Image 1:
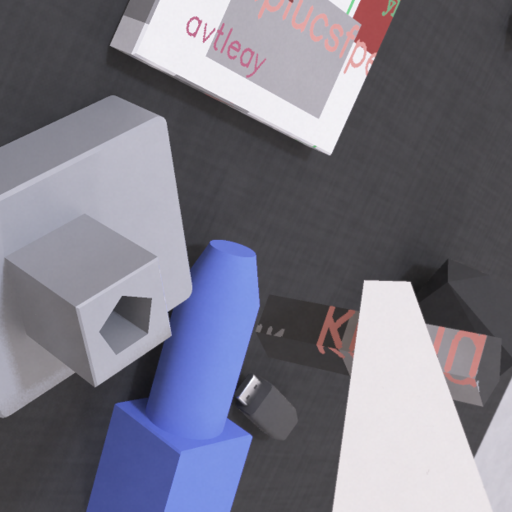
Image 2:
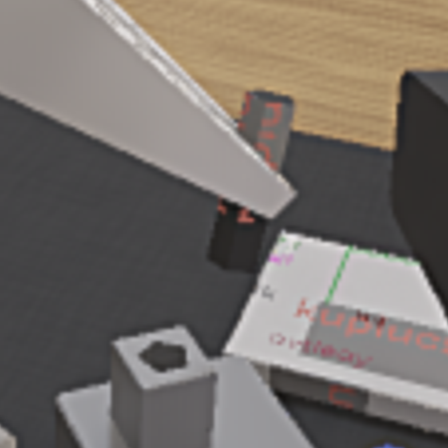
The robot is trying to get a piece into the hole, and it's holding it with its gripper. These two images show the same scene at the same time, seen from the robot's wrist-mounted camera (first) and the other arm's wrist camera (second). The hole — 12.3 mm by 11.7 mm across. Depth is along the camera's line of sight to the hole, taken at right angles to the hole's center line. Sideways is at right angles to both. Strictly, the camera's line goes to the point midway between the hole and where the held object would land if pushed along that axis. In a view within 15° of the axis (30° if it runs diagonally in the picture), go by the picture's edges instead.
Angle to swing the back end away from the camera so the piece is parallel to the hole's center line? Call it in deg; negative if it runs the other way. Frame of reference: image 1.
-1
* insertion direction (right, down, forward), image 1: [-0.71, -0.34, 0.61]
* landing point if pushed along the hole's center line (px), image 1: [193, 275]
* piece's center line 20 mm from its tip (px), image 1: [374, 344]
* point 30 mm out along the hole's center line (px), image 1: [239, 399]
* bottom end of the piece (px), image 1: [274, 323]
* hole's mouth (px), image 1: [127, 323]
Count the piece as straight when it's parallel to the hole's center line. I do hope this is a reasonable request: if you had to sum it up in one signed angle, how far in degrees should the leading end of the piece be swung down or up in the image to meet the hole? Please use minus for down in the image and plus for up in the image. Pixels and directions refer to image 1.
+16°
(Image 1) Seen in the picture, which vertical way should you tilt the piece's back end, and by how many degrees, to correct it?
Down, 16°
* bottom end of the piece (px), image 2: [232, 263]
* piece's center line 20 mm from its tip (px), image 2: [251, 182]
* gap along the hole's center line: 22 mm
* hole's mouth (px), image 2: [164, 356]
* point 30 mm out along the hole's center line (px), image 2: [170, 250]
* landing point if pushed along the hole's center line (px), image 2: [225, 339]
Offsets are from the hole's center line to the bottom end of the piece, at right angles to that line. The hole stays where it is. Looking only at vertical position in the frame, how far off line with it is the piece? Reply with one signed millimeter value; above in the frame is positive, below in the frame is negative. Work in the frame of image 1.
+14 mm
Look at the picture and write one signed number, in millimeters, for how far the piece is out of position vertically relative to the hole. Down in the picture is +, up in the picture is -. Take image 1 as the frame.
-14 mm
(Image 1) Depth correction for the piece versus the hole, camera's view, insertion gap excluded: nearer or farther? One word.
nearer
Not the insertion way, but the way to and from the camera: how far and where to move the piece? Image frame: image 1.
9 mm closer to the camera
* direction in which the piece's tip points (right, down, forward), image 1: [-0.84, -0.10, 0.53]
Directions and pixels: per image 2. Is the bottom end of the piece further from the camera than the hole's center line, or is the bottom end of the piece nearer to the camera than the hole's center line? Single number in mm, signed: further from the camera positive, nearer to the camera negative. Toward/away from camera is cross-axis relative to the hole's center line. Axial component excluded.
8
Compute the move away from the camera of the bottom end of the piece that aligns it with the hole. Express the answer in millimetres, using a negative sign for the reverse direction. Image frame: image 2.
-8
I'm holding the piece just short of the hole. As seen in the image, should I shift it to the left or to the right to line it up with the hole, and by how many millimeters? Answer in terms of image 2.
To the left, 14 mm
